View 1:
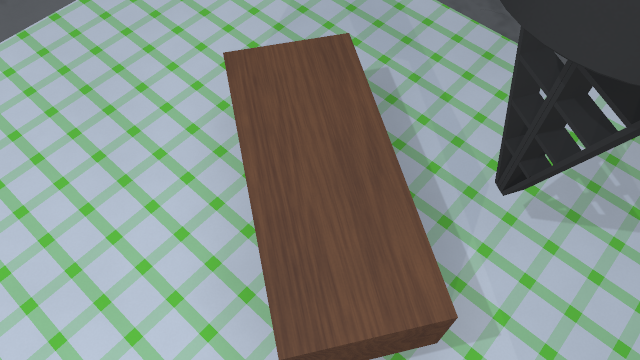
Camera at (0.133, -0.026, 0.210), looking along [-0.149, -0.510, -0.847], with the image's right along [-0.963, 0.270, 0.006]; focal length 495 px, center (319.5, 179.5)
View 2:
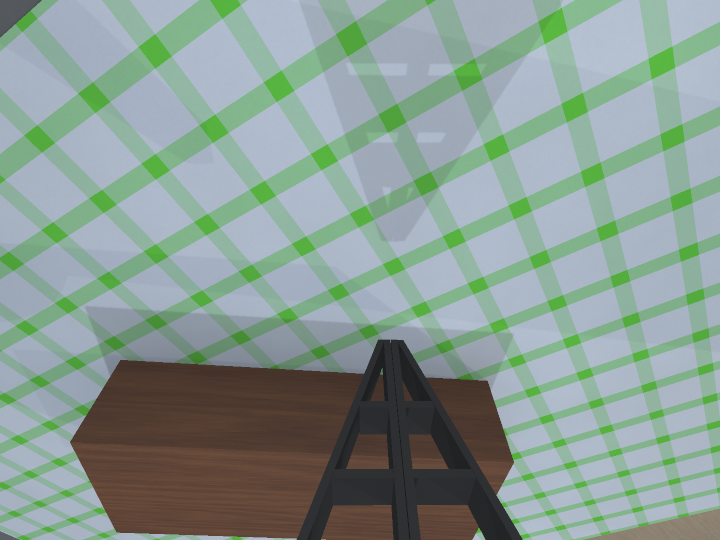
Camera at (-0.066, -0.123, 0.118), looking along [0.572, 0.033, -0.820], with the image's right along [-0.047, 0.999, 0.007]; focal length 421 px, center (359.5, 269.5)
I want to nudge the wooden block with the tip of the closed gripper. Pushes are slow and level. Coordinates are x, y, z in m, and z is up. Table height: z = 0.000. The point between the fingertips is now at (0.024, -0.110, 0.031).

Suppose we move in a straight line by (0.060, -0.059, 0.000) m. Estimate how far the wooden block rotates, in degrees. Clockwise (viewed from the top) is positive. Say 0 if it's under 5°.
-18

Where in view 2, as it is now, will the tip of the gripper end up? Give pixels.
(217, 462)
